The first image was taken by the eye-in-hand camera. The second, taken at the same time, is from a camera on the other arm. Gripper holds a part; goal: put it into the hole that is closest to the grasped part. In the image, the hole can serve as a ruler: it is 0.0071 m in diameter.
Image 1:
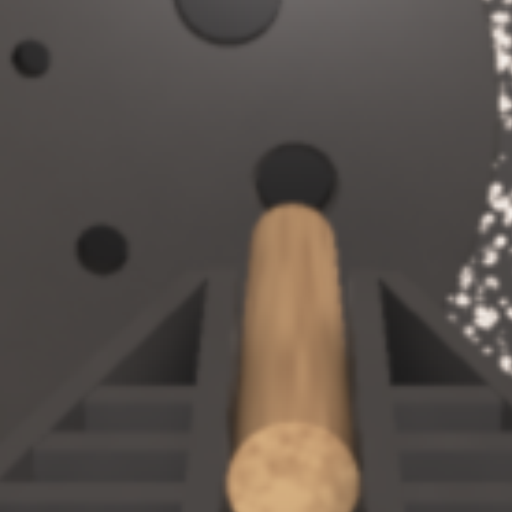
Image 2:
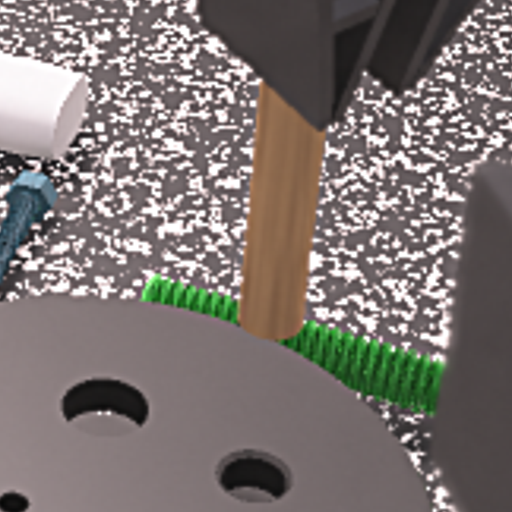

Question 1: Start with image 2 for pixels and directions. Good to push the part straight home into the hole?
Yes. It's lined up and straight, so push it straight in.
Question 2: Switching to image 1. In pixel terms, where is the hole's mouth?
(294, 186)
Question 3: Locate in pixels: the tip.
(292, 245)
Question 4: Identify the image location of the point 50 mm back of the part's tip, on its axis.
(293, 472)
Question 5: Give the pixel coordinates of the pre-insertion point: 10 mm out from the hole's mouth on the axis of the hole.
(294, 210)
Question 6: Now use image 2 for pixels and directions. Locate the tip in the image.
(270, 319)
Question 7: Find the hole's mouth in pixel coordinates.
(254, 476)
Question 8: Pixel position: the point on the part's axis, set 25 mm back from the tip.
(291, 122)
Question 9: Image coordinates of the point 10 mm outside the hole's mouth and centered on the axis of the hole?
(261, 408)
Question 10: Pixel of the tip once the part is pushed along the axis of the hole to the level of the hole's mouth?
(253, 477)
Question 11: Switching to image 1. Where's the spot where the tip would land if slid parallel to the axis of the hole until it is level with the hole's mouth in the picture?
(292, 187)
